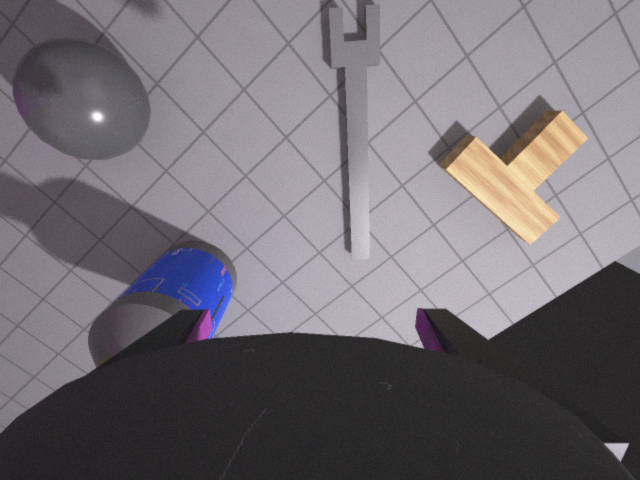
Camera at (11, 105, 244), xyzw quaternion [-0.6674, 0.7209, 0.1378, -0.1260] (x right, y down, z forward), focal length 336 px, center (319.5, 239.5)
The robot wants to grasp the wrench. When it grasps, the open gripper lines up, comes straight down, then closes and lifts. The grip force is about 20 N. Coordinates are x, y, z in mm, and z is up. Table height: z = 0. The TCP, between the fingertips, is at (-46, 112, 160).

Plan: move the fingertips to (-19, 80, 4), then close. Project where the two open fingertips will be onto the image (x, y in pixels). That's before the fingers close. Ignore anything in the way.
(316, 152) and (403, 151)

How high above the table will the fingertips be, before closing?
4 mm

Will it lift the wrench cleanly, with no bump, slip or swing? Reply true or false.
true
